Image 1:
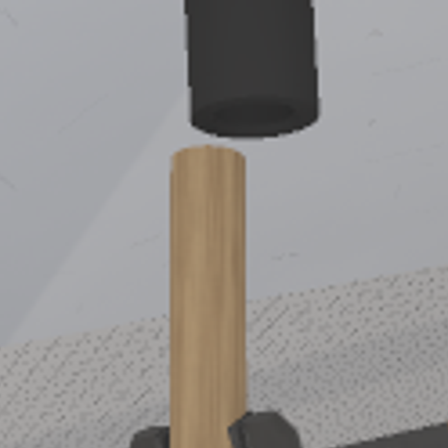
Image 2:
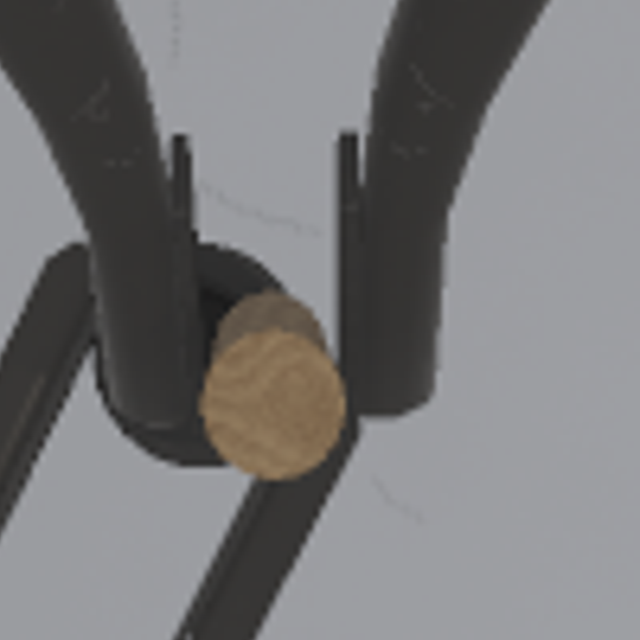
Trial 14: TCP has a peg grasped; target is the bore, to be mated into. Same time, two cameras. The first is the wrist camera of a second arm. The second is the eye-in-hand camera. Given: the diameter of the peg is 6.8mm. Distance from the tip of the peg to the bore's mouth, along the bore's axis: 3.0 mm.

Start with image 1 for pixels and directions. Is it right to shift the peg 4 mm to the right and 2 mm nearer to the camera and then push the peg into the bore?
No. Swing the peg's tail end 3 degrees to the right and 4 degrees further from the camera, pivoting on its tip. Then make that move, and slide it straight in.
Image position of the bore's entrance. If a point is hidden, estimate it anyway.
[255, 118]
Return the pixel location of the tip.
[208, 159]
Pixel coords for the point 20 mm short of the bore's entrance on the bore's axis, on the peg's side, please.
[267, 337]
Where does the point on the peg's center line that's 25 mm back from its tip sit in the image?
[208, 429]
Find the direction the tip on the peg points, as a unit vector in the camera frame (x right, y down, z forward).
[-0.01, -0.98, 0.20]
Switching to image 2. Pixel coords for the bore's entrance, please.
[191, 347]
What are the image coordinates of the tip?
[270, 351]
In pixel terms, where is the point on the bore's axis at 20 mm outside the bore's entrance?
[181, 336]
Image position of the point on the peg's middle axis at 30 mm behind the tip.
[272, 390]
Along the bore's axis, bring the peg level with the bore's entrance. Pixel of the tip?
[270, 353]
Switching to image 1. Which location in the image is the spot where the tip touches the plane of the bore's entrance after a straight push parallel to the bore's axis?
[206, 127]
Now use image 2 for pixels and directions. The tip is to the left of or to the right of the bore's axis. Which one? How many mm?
right, 5 mm
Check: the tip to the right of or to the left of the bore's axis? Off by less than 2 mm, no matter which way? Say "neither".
right
